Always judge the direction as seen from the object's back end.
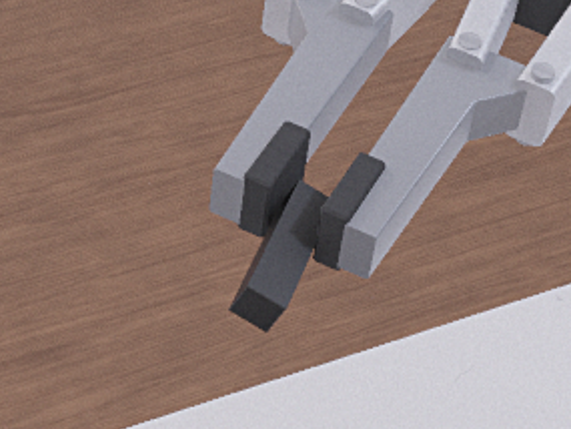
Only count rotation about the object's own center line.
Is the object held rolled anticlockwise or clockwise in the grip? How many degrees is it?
anticlockwise, 19.8°
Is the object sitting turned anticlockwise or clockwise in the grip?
anticlockwise
